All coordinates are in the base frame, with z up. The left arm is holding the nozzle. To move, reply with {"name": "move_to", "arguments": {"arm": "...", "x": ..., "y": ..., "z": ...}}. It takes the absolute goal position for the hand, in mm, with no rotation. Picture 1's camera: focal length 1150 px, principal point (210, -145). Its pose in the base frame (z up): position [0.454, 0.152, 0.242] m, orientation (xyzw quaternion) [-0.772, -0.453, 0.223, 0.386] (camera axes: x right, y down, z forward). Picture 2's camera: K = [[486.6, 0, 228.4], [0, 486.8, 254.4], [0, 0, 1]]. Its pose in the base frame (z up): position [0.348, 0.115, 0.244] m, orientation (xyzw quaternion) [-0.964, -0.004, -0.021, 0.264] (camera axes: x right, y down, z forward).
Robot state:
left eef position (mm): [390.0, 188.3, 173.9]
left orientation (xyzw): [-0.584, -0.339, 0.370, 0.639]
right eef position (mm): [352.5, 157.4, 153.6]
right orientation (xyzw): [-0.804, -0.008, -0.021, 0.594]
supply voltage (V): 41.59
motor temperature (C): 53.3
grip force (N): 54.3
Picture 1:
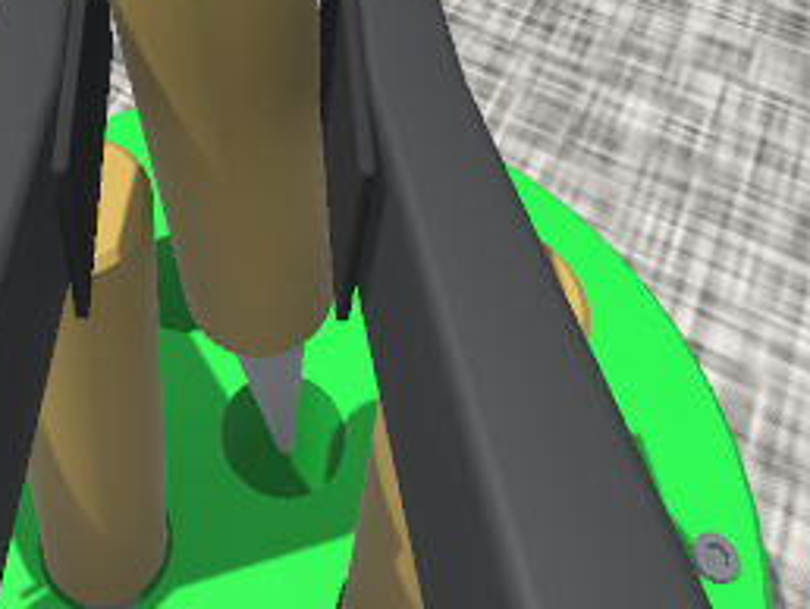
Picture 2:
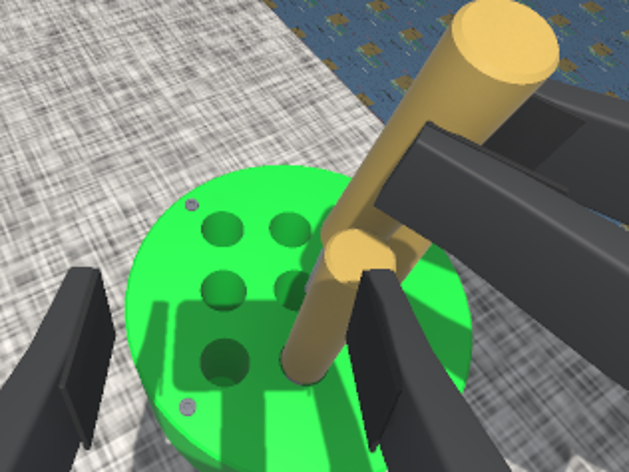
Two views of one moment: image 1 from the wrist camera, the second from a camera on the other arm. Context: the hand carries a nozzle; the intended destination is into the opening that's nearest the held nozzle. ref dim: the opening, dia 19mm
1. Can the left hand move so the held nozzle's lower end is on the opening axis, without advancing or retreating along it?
{"name": "move_to", "arguments": {"arm": "left", "x": 386.6, "y": 190.2, "z": 173.9}}
